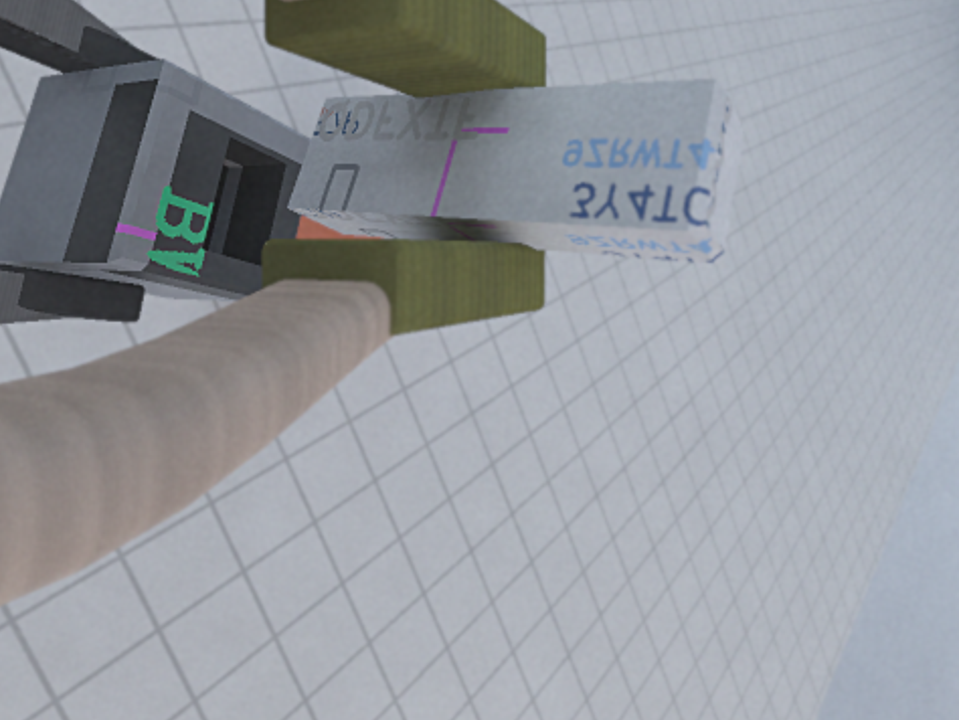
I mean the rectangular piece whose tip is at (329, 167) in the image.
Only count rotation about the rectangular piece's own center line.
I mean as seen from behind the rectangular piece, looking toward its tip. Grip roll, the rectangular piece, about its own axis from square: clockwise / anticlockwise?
Clockwise
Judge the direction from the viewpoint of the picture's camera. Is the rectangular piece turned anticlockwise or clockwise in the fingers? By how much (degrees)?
Clockwise, 18.6°
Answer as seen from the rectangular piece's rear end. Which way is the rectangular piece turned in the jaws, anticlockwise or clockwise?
Clockwise
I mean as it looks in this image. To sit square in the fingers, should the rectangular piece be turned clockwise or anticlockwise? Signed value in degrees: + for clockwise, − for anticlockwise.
-18.6
